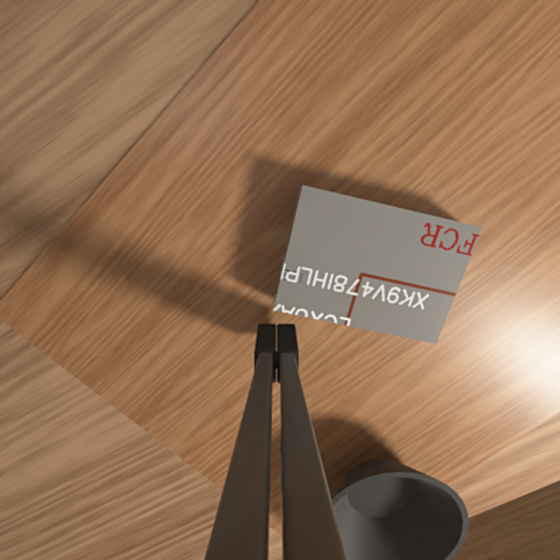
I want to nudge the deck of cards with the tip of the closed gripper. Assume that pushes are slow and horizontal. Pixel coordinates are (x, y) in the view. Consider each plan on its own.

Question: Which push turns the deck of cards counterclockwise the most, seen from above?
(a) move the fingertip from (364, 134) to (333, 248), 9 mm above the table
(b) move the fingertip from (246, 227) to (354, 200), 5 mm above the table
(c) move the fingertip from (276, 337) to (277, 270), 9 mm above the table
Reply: (a)

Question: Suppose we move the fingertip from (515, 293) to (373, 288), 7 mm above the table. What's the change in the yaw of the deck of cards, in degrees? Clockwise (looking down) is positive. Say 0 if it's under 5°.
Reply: 10

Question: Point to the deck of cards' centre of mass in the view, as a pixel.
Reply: (369, 266)

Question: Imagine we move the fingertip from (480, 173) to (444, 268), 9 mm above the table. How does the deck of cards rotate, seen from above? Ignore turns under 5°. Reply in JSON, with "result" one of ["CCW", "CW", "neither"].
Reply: {"result": "CW"}

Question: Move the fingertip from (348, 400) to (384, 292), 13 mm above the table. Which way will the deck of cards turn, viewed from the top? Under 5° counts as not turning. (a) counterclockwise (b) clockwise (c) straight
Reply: a

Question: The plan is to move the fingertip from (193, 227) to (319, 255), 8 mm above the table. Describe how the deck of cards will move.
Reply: It slides along with almost no turn.
